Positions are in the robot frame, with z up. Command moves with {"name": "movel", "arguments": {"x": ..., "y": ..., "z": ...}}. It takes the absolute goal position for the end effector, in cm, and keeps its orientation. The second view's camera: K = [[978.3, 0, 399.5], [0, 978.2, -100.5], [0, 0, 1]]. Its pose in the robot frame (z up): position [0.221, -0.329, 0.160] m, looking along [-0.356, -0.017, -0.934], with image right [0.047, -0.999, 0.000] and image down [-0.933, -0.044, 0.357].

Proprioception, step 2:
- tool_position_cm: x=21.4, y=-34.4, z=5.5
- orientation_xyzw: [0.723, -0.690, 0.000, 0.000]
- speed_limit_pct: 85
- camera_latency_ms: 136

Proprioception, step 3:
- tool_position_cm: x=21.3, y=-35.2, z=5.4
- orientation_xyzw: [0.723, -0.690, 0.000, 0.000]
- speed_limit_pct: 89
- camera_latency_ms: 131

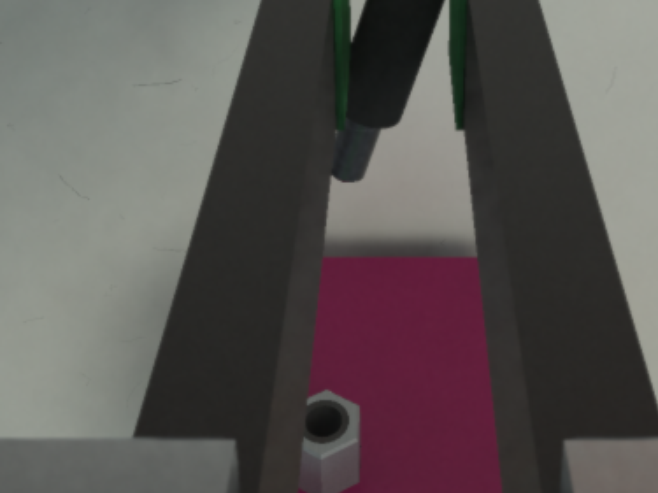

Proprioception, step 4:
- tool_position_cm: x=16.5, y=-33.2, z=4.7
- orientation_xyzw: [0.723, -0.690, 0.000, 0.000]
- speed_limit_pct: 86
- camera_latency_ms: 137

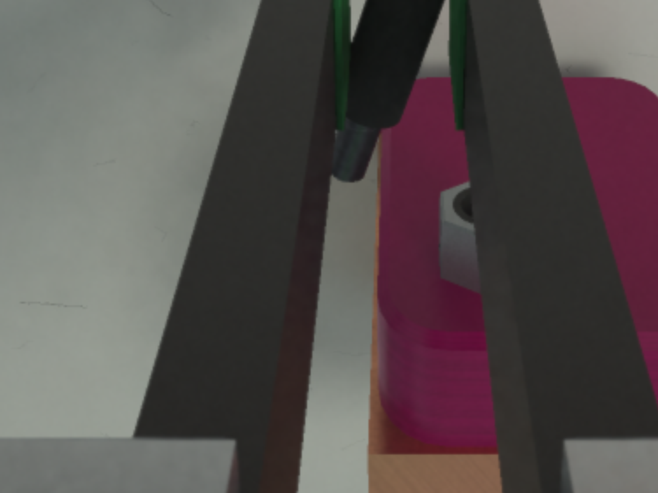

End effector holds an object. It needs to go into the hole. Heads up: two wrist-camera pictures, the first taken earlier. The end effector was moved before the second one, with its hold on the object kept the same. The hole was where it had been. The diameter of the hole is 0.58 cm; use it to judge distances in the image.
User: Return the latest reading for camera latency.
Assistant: 137 ms
